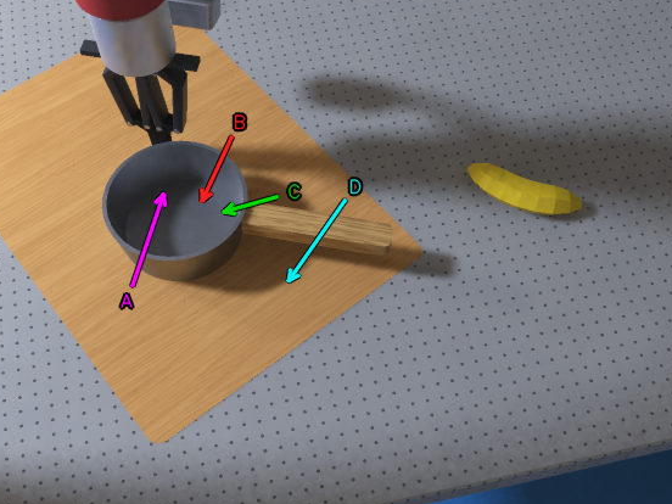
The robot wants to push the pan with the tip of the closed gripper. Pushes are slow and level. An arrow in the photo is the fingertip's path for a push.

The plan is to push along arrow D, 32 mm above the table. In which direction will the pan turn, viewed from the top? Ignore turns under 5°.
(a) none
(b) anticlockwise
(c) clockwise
c
